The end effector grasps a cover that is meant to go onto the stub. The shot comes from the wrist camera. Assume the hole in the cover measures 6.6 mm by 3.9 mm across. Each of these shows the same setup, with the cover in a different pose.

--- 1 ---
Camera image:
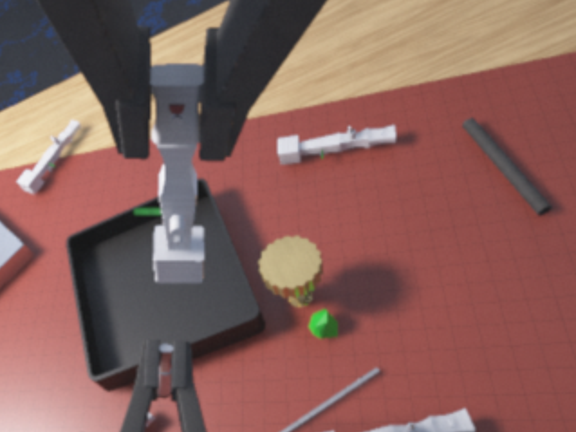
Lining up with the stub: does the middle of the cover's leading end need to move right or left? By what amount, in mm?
left, 2.2 mm

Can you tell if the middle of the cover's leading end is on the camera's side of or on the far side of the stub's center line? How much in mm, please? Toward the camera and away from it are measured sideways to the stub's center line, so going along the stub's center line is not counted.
far side, 4.8 mm

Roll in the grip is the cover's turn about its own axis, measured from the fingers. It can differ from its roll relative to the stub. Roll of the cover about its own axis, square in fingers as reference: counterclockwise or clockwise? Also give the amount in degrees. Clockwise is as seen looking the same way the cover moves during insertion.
counterclockwise, 0.5 degrees

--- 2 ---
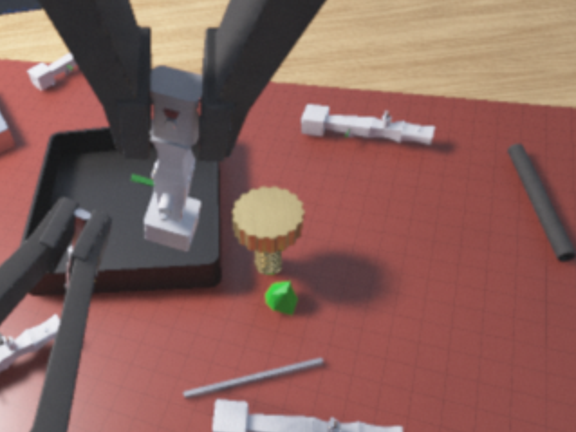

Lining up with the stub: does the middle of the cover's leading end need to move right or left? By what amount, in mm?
left, 33.9 mm

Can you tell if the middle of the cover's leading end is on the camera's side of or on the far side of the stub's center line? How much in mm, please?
camera's side, 1.5 mm

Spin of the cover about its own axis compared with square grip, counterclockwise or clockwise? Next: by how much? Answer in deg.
clockwise, 15.6 degrees

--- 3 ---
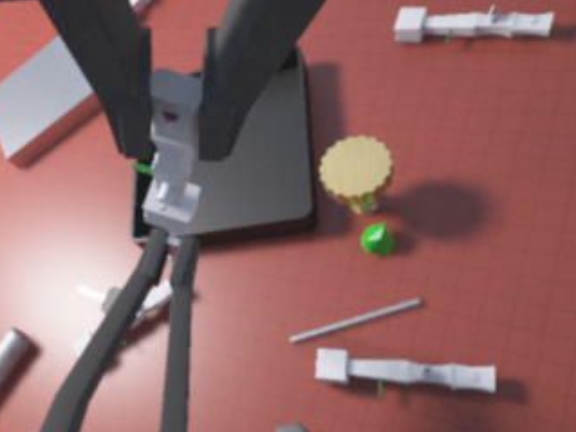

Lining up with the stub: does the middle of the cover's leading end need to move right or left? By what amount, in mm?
left, 1.5 mm

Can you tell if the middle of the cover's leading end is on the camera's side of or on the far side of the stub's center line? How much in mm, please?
camera's side, 1.2 mm

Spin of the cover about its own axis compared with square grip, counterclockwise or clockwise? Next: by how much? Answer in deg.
clockwise, 17.1 degrees

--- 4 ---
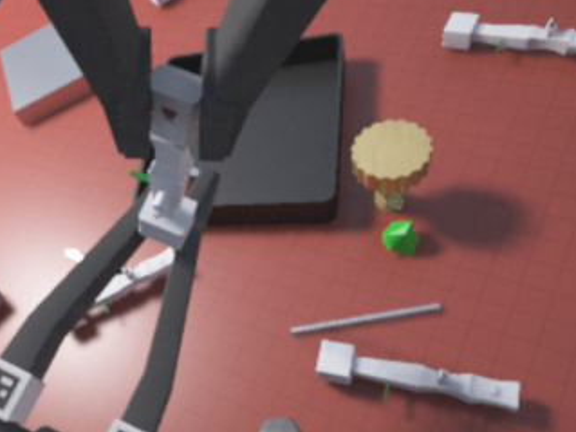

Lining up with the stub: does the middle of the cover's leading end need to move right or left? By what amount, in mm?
right, 8.3 mm

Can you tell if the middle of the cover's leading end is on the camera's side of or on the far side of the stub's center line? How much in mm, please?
camera's side, 25.3 mm

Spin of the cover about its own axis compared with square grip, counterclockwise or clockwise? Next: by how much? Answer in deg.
clockwise, 21.8 degrees

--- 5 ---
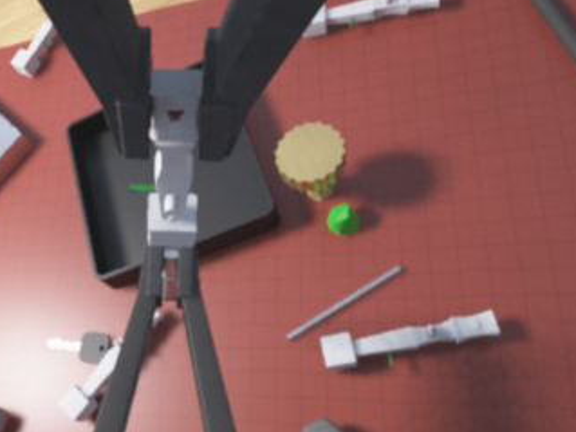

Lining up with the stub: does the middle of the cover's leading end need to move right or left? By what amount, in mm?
0.0 mm

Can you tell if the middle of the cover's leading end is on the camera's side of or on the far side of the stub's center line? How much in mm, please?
0.0 mm

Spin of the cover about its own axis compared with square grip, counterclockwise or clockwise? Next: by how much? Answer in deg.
0.0 degrees
